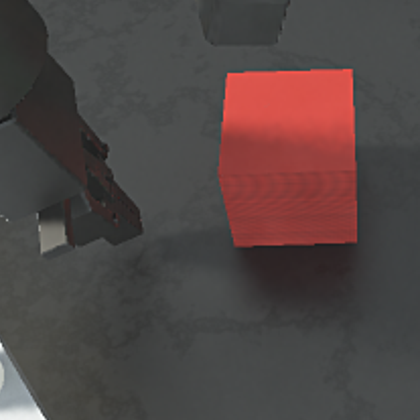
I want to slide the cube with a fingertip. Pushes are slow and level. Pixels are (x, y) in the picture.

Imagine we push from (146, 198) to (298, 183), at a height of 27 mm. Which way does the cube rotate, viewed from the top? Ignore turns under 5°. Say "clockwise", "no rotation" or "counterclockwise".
counterclockwise
